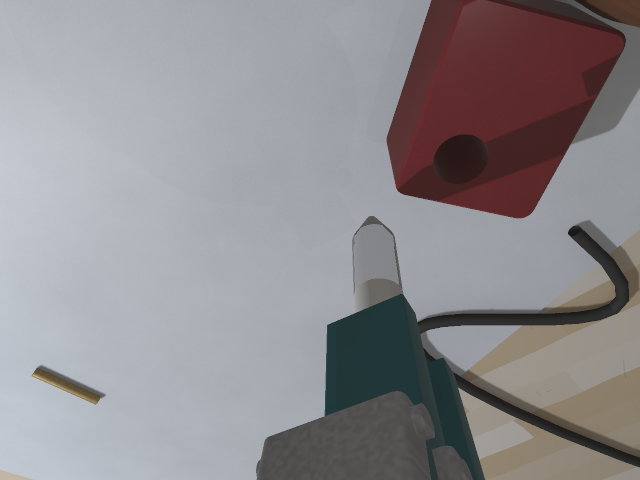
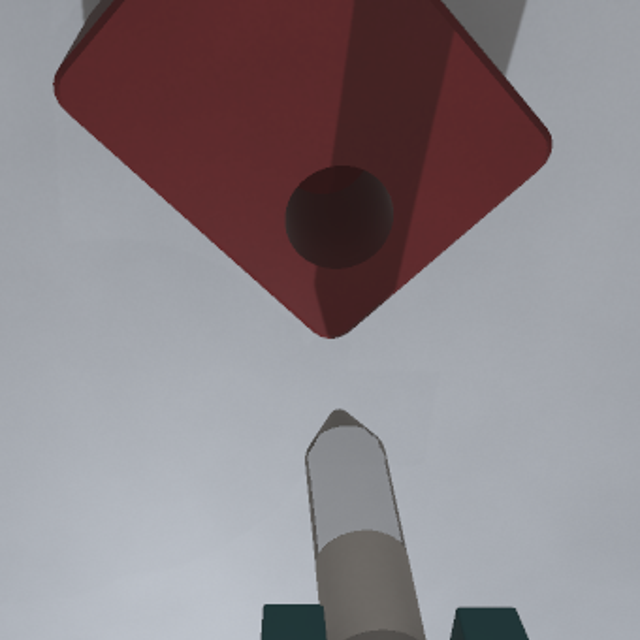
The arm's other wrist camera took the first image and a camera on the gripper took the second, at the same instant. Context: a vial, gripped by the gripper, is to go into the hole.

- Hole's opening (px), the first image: (460, 159)
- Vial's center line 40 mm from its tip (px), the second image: (365, 584)
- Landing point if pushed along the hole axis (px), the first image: (370, 208)
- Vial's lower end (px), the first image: (371, 220)
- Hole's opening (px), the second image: (339, 218)
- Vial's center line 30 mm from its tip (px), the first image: (377, 281)
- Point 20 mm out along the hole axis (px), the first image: (475, 192)
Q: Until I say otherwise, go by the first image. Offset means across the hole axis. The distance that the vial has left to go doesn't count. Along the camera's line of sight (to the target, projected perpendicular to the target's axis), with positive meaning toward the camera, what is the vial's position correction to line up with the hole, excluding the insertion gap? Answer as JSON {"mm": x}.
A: {"mm": 8}
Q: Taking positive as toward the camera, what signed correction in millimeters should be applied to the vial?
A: +8 mm
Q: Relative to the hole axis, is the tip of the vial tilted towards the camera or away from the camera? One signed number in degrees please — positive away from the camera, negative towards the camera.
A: -1
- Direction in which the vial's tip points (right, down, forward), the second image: [-0.02, -0.61, 0.80]
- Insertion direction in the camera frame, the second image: [-0.01, -0.59, 0.81]
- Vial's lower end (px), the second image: (338, 416)
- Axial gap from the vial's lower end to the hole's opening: 7 mm
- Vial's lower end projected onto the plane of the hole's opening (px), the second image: (335, 394)
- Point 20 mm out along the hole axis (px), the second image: (350, 275)
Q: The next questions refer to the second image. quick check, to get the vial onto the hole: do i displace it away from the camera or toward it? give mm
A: toward the camera, 32 mm
